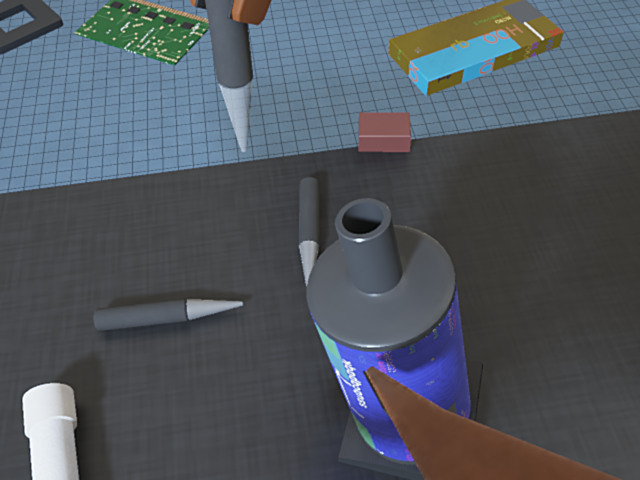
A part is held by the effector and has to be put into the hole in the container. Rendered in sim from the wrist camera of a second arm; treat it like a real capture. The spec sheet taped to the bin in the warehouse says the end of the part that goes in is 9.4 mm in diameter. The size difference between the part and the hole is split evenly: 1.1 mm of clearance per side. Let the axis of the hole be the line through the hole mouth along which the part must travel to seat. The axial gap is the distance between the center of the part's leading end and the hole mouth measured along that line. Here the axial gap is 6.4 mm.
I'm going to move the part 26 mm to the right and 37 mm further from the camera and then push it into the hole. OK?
Not yet. That move goes the wrong way. Tilt the part's rear end 12° to the left, pivoting on its leading end. Shift the part 26 mm to the right and 37 mm nearer to the camera. Then guide it straight in.
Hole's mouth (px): [362, 218]
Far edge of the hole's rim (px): [356, 204]
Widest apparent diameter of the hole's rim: 42 px
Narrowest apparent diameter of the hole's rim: 31 px
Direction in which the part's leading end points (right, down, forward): [0.02, 0.70, 0.71]
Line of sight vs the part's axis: 52°
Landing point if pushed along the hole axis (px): [250, 164]
